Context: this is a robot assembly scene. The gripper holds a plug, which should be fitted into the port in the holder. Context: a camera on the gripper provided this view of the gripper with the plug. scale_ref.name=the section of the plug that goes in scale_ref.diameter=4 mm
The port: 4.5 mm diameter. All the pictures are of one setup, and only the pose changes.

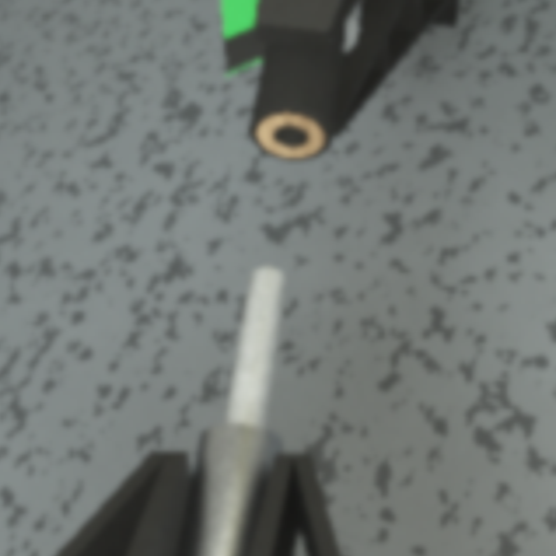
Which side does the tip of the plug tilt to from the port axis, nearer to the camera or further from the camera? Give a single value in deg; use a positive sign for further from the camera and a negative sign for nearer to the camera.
0

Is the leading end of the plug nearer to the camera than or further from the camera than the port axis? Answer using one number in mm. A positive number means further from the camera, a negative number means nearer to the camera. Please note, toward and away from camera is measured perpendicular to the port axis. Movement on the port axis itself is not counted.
0

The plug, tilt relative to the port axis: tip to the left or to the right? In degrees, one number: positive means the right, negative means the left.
0

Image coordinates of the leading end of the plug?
[269, 273]

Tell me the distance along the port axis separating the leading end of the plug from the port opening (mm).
19 mm

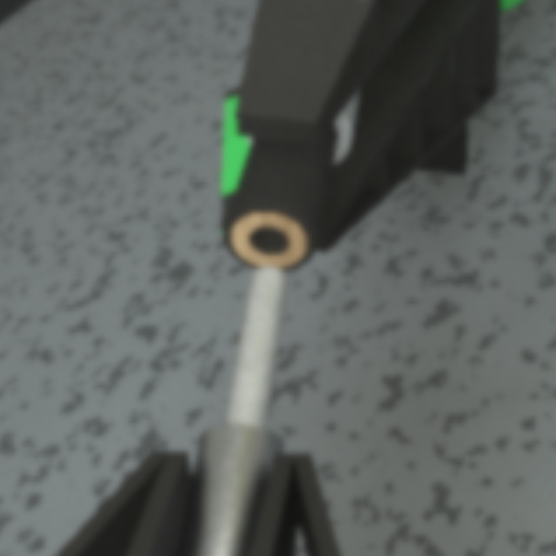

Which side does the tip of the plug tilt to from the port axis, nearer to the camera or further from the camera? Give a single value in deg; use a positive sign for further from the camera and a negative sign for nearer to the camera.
-12

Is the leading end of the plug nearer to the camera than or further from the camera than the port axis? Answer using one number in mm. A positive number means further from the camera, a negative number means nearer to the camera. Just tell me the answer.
3

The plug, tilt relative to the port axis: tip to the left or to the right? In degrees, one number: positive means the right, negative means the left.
-4

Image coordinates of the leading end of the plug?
[270, 272]

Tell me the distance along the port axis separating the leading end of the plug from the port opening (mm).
2 mm

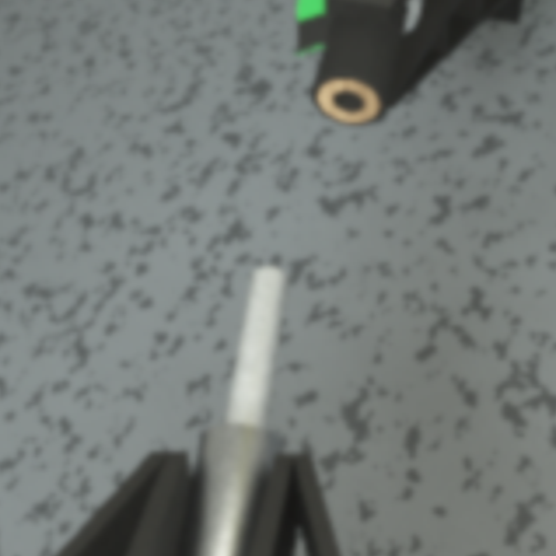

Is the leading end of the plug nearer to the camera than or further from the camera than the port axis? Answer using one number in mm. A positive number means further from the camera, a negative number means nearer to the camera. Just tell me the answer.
-2

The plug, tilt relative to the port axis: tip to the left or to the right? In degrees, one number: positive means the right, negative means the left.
-6

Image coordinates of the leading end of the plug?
[270, 272]

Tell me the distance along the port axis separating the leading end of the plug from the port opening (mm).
29 mm

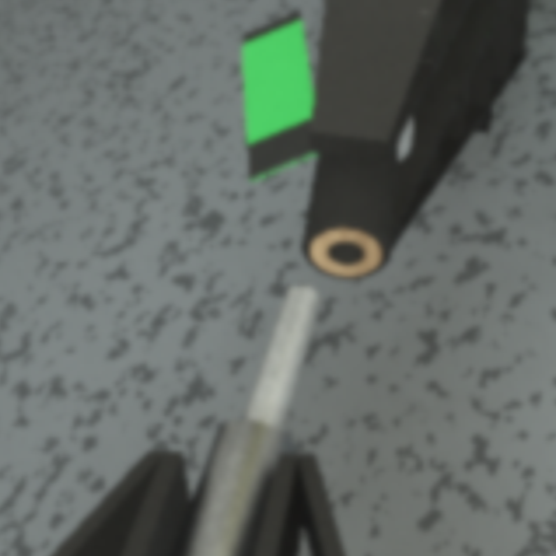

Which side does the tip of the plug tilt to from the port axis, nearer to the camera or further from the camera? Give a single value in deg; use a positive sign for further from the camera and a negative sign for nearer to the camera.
2

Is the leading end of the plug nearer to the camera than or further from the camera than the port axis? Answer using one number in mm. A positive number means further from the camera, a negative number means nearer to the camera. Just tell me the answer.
1

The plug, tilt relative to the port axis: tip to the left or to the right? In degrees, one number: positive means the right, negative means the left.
7

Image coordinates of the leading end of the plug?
[304, 294]

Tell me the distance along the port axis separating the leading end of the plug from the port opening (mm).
6 mm

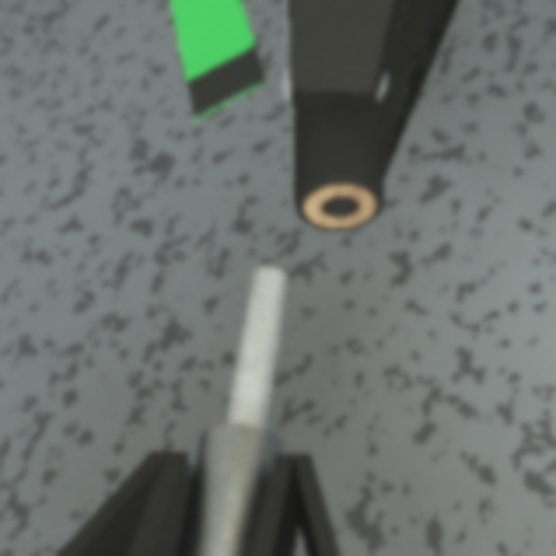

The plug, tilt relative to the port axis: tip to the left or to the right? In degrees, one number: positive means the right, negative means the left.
8

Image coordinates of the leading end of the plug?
[270, 272]

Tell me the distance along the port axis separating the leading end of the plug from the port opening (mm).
8 mm

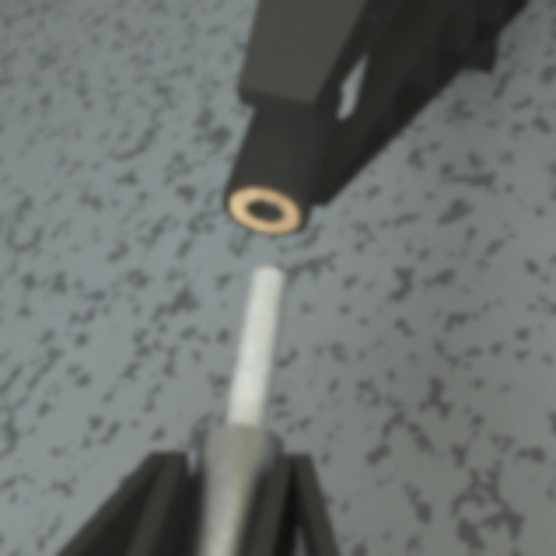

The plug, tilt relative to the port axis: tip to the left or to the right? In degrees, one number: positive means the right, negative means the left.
-6

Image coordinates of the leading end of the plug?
[270, 272]

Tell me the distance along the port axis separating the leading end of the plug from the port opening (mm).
8 mm

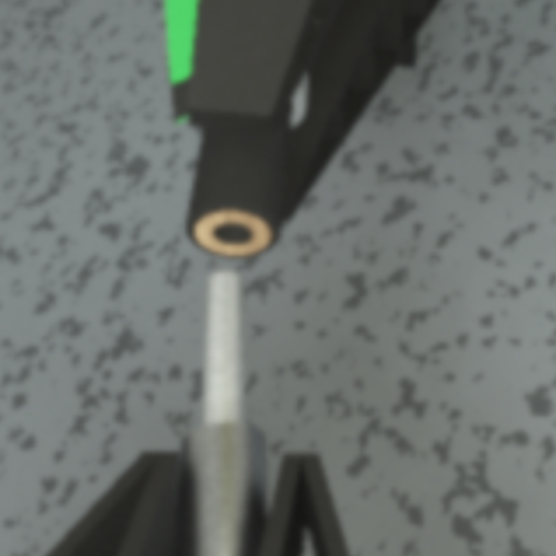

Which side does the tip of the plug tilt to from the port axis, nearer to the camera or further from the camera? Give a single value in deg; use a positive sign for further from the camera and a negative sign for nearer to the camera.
2

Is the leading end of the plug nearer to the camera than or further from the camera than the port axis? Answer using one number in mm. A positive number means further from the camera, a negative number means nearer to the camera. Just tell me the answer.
2

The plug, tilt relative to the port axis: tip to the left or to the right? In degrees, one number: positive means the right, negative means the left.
-6

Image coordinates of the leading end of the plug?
[225, 277]

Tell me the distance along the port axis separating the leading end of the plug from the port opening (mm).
4 mm

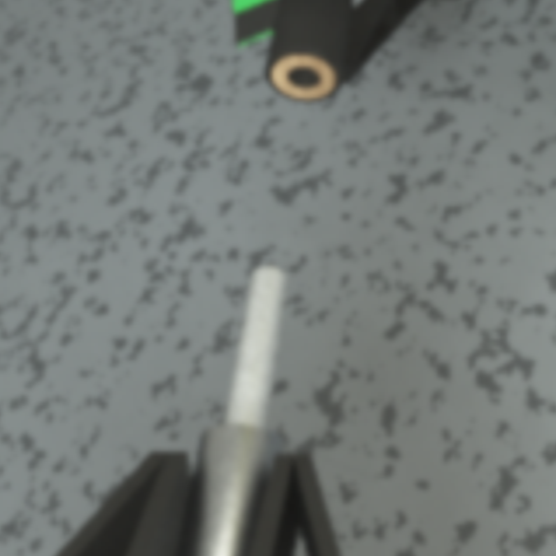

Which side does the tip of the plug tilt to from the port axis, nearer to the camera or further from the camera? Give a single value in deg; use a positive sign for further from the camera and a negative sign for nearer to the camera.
0

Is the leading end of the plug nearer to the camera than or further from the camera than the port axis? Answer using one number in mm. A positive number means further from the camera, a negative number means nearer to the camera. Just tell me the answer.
0

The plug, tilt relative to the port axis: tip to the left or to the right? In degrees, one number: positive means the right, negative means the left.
0

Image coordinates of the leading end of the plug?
[270, 272]

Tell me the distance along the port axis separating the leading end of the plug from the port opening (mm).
29 mm
